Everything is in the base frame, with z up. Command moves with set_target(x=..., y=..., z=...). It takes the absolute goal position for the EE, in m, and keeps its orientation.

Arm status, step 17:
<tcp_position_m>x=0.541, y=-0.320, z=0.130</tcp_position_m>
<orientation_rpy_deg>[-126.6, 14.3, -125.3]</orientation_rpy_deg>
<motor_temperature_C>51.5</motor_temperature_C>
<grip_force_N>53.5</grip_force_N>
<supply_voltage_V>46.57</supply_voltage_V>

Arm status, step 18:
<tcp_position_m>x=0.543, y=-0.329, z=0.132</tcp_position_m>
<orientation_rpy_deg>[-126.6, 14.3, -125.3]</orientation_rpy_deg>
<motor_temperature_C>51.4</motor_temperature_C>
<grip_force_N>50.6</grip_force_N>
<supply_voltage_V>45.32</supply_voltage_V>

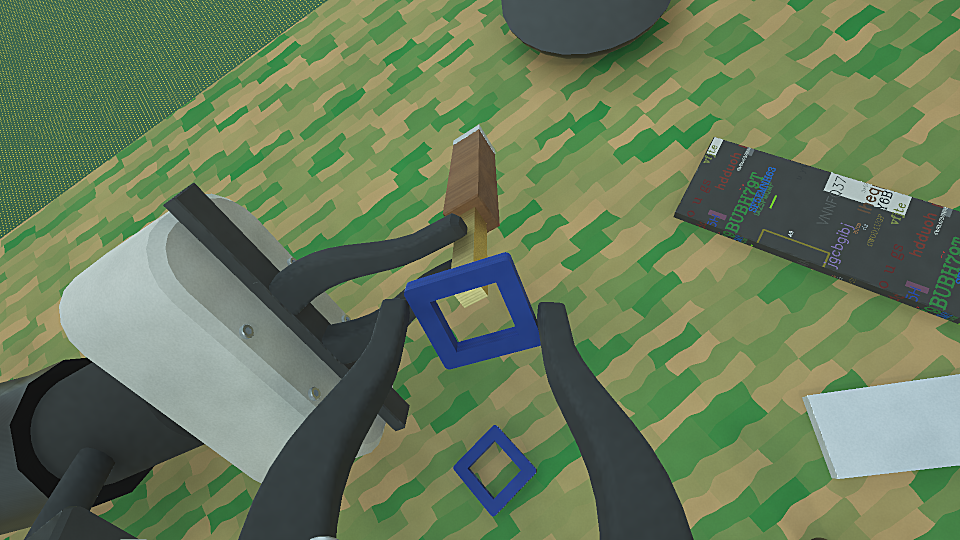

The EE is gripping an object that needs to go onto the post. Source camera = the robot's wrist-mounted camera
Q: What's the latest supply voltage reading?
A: 45.32 V
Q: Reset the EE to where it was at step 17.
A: set_target(x=0.541, y=-0.320, z=0.130)
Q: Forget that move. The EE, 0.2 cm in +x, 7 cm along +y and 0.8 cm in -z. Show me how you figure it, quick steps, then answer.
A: Now at x=0.543, y=-0.329, z=0.132
Move by x=0.002, y=0.070, z=-0.008
x: 0.543 + 0.002 = 0.545
y: -0.329 + 0.070 = -0.259
z: 0.132 - 0.008 = 0.124
=> set_target(x=0.545, y=-0.259, z=0.124)
